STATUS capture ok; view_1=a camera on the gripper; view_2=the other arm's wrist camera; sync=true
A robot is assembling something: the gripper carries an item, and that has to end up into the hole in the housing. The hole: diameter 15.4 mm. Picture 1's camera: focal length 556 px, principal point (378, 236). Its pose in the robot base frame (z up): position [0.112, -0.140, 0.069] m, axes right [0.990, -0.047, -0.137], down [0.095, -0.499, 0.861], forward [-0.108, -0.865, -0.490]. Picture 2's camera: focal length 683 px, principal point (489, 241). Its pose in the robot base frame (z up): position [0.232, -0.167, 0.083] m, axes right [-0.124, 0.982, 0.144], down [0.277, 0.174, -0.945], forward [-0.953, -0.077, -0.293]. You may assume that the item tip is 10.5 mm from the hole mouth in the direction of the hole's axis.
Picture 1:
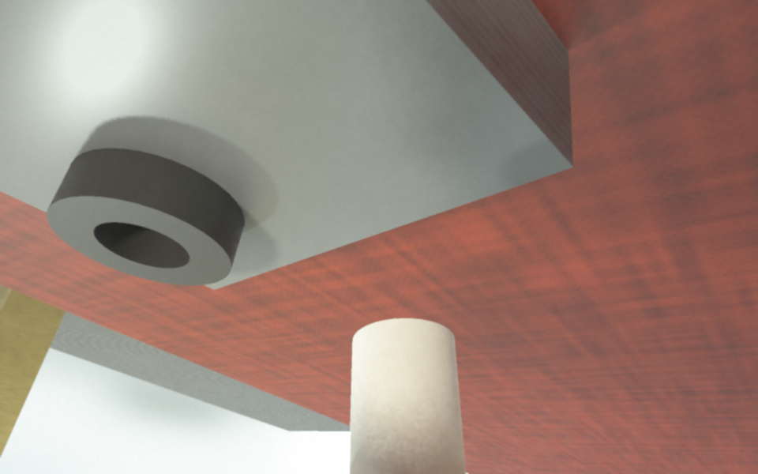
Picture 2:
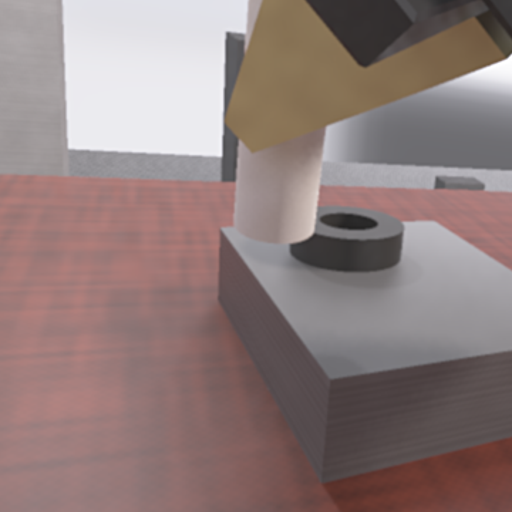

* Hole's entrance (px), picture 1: (142, 246)
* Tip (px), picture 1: (403, 341)
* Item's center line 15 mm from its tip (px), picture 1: (406, 445)
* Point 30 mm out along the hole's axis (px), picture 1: (67, 435)
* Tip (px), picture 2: (274, 225)
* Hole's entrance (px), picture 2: (348, 221)
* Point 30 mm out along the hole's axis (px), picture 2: (358, 107)
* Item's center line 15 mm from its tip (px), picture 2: (281, 154)
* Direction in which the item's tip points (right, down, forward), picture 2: [-0.22, 0.88, 0.43]
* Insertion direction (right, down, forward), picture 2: [-0.14, 0.95, 0.29]
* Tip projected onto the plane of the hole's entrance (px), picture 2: (271, 274)
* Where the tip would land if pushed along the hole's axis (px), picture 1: (411, 278)
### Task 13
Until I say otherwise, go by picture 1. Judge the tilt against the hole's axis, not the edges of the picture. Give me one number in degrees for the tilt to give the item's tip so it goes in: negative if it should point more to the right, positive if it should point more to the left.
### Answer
-6°
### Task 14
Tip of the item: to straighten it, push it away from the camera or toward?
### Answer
Toward
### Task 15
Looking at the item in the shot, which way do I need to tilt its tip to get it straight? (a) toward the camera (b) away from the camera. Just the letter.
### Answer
a
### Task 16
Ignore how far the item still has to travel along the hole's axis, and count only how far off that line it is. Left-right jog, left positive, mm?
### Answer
42.6 mm
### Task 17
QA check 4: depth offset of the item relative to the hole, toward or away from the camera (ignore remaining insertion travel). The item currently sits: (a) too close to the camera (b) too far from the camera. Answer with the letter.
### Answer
a
